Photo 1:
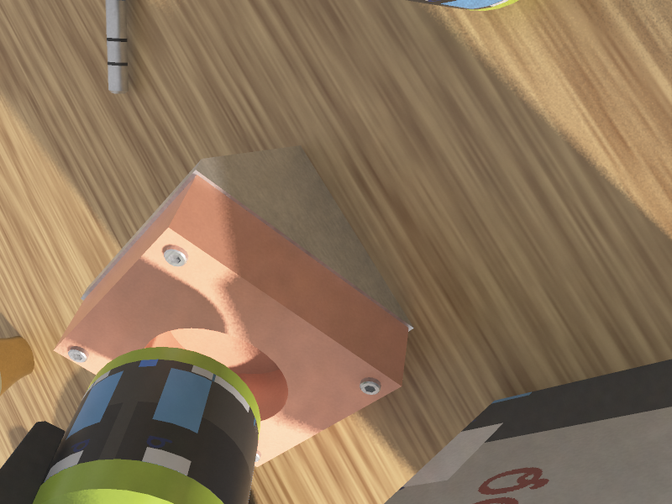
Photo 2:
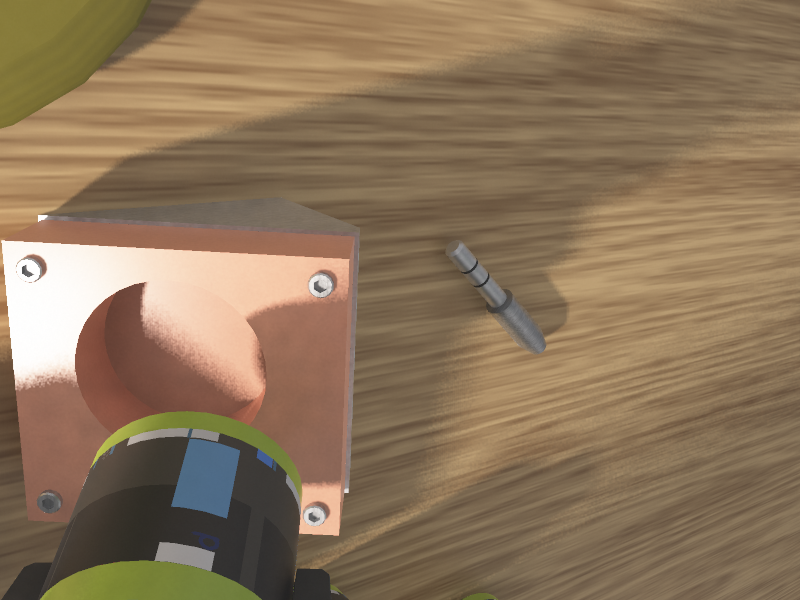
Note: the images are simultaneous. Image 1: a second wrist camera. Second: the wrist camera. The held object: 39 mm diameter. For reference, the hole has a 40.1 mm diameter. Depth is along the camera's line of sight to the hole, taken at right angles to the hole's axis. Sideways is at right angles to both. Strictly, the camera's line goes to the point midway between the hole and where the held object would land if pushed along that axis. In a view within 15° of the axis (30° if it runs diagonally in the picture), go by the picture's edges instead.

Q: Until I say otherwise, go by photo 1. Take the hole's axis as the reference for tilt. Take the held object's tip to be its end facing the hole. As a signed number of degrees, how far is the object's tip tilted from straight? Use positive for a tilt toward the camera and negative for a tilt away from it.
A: -16°

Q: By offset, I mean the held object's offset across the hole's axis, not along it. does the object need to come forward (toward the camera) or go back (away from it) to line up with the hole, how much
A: back, 16 mm

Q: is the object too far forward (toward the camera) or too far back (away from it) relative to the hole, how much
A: too far forward, 16 mm

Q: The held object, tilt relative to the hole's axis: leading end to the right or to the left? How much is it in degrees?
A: 3 deg left

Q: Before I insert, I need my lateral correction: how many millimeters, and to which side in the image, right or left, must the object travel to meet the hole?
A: 6 mm, right

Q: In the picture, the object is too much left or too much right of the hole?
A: Too much left

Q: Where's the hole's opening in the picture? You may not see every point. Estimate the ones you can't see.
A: (214, 379)

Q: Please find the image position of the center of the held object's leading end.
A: (175, 411)

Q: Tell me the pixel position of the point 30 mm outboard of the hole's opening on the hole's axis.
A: (176, 481)

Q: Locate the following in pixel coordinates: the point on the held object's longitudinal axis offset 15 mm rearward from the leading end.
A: (159, 460)

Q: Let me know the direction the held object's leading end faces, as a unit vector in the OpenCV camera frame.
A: [0.02, -0.48, 0.88]

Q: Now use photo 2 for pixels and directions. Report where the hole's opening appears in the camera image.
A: (170, 371)

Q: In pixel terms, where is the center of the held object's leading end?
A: (199, 482)

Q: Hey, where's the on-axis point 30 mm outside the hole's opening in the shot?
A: (125, 438)

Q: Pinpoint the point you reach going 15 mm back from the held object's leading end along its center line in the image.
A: (184, 546)

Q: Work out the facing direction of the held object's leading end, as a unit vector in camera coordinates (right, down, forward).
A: [-0.02, -0.55, 0.83]

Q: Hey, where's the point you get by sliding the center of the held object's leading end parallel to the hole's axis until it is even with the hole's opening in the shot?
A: (223, 429)

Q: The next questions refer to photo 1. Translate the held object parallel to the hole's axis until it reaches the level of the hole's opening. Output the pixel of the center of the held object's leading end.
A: (205, 337)
